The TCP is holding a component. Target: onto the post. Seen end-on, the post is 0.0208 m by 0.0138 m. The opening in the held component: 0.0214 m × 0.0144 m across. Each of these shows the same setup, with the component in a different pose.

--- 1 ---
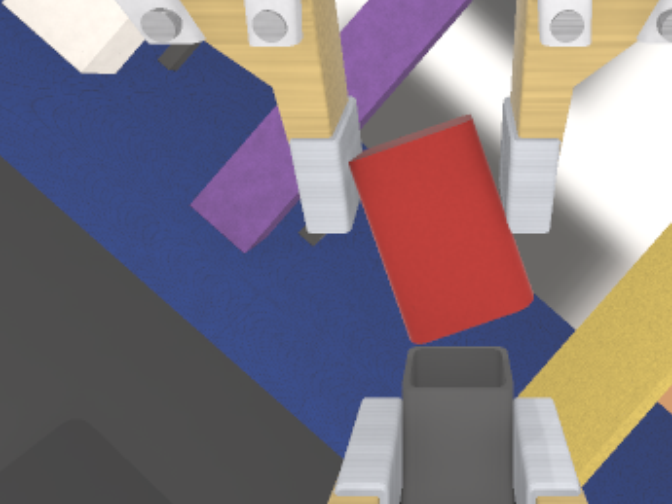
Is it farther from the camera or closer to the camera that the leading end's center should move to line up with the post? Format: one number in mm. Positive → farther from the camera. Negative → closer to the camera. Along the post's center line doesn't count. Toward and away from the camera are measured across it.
2
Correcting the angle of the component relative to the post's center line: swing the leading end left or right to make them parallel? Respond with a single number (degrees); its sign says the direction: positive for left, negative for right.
19
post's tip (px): x=457, y=366

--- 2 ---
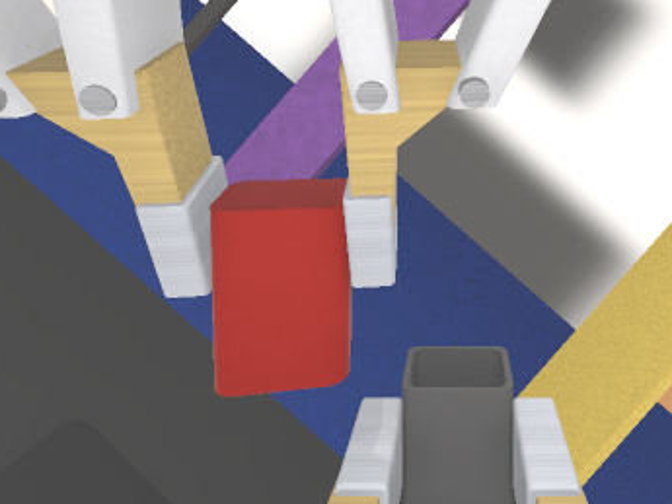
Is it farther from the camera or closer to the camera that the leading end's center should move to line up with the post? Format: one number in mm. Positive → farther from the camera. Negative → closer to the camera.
-6
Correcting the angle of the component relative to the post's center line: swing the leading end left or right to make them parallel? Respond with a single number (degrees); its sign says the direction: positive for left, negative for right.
-1
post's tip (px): x=457, y=366

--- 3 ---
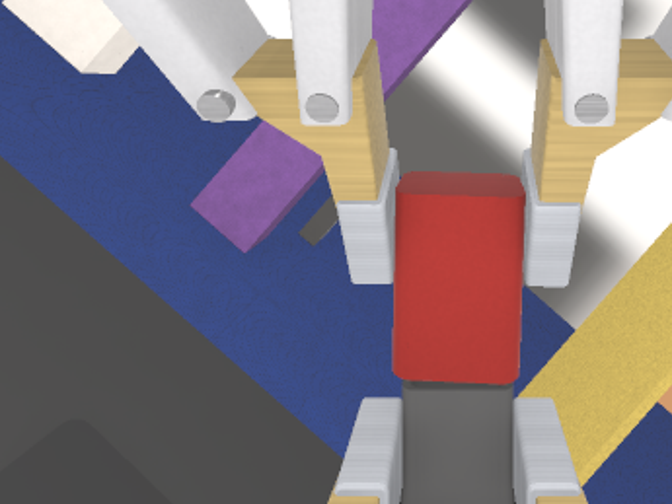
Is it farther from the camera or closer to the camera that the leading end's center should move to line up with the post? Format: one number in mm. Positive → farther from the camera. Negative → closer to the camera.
0
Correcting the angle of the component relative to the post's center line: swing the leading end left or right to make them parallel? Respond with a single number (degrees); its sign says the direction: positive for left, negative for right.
-1
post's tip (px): x=457, y=366

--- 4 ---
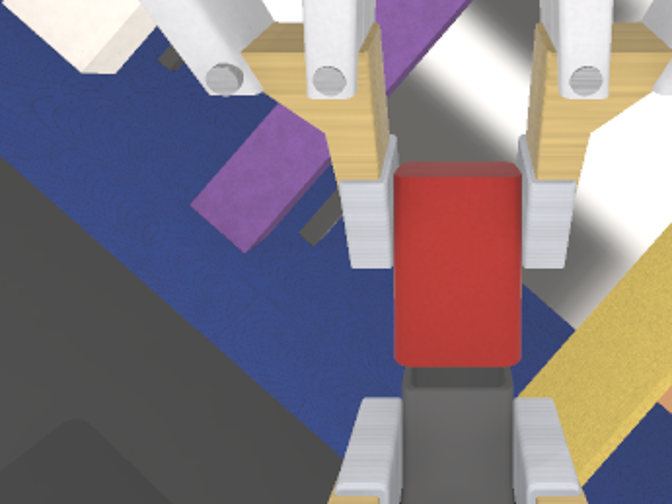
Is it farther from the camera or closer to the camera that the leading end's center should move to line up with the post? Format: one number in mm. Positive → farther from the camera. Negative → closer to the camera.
0
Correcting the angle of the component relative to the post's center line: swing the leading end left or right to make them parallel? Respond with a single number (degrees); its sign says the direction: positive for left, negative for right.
0
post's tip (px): x=457, y=366

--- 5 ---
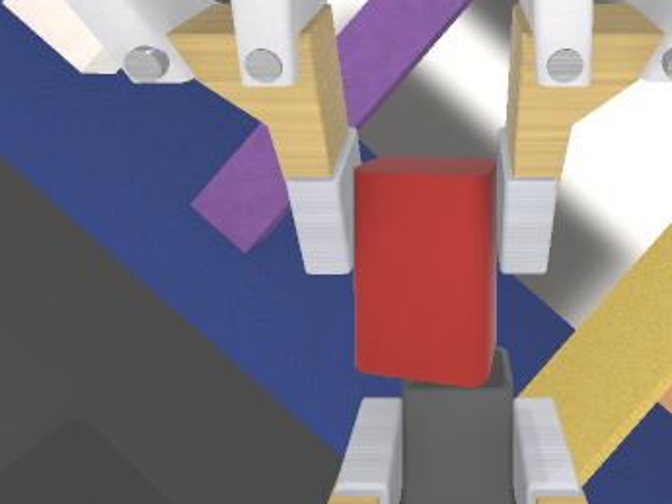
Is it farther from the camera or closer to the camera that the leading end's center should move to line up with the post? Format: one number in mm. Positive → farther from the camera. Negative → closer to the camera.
7
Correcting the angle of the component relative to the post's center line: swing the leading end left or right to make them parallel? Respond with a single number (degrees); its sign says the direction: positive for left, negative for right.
0
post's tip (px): x=457, y=366

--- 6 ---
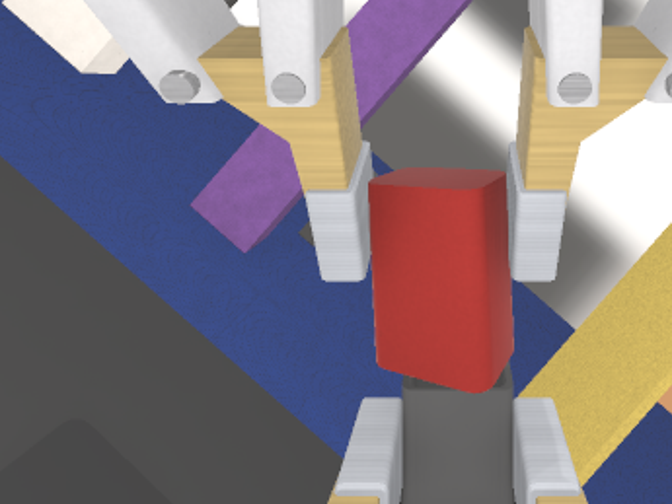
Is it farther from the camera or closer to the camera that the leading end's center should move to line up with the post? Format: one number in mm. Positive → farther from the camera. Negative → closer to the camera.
3
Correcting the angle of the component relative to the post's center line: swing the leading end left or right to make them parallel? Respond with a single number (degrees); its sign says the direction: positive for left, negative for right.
3
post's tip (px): x=457, y=366
